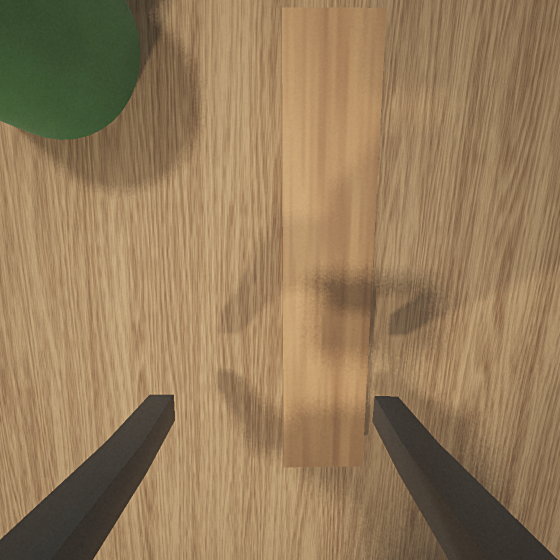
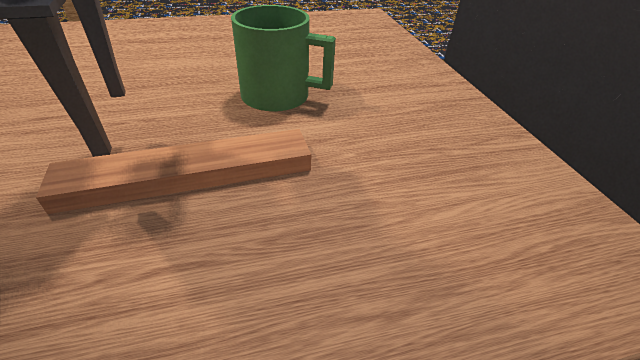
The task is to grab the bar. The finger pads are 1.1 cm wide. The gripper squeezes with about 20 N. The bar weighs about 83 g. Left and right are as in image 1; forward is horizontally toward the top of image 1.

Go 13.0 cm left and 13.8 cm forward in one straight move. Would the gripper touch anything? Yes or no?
Yes
